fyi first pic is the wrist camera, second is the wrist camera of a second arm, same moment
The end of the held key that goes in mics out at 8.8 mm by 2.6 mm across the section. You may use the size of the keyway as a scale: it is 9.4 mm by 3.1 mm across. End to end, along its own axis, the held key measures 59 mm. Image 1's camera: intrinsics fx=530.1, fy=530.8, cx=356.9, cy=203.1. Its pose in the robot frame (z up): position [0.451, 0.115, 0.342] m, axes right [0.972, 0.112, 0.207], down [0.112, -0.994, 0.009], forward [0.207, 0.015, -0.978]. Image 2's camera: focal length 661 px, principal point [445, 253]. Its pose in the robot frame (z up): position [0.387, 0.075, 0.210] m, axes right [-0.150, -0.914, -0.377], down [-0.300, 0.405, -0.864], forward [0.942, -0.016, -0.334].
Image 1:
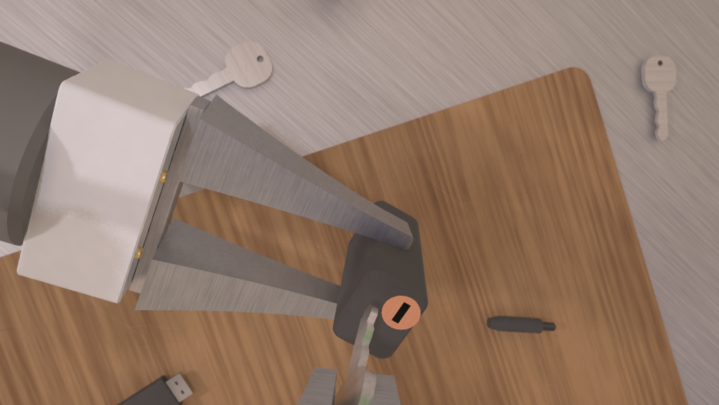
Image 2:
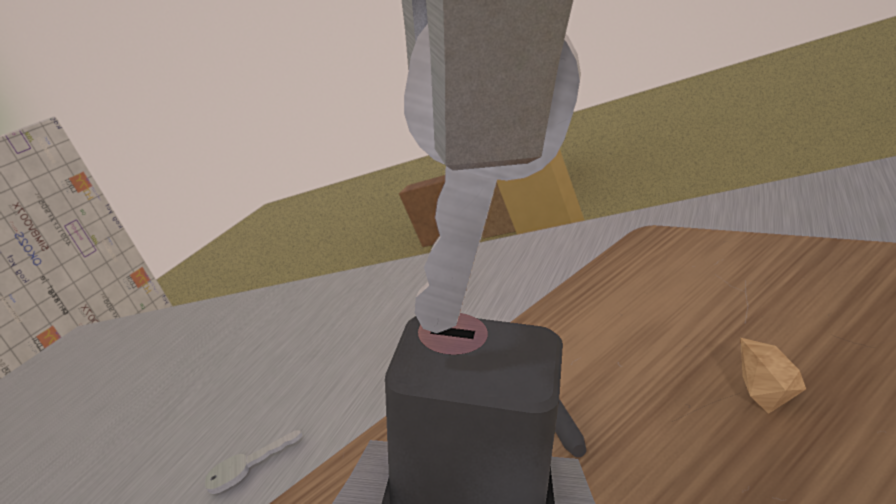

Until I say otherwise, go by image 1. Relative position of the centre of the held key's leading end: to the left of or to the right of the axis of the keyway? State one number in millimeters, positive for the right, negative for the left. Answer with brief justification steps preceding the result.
Tip at [371, 307], keyway at [401, 312]
Gap along the axis ≈ 11.1 mm
Pushed straight in, it lands at [372, 292]
Its miss has a component of 28.9 px to the left
Scale that way ≈ 2.64 px/mm
Offset = 28.9 / 2.64 = 10.9 mm
=> -10.9
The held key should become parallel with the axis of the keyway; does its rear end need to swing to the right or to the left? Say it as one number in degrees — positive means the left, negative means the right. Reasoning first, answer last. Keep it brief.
Tip at [371, 307]
30 mm back along its center line: [356, 370]
If it were straight, that would be at [367, 359]
The difference has a component of 11.5 px to the left
At about 3.26 px/mm, that's 11.5 / 3.26 = 3.5 mm
Its rear end leans asin(3.5 / 30) = 7° that way, so its tip points to the right
=> -7
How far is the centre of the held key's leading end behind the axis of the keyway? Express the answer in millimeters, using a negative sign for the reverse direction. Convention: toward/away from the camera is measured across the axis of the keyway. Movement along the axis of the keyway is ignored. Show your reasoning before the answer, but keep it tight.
Image 1: tip at [371, 307], keyway at [401, 312]
Image 2: tip at [431, 326], keyway at [452, 332]
Let g be the gap along the axis, d the offset away from image 1's camera, and s the offset to the right in image 1
s ≈ -10.9 mm
In image 1 it looks -1.9 mm out along the axis: 0.52 g + 0.85 d + 0.04 s = -1.9
In image 2 it looks 1.0 mm out along the axis: 0.8 g + 0.21 d + 0.56 s = 1.0
Solving: g = 11.1 mm, d = -8.5 mm
=> -8.5
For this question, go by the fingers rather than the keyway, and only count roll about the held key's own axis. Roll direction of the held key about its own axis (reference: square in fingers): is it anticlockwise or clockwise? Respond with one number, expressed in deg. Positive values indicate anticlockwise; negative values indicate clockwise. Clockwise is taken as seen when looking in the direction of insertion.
-26
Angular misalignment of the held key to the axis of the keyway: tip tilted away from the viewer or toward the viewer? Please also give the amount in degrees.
Toward, 9 degrees
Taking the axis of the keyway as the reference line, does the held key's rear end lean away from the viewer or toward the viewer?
Away
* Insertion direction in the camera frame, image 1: [0.06, -0.34, 0.94]
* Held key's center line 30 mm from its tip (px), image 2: [466, 187]
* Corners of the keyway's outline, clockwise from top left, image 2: [432, 325], [475, 330], [473, 339], [429, 334]
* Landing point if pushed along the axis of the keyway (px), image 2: [431, 372]
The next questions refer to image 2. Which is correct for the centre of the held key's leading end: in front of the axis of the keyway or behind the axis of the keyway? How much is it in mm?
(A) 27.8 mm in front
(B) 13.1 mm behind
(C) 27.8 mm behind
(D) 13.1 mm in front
D
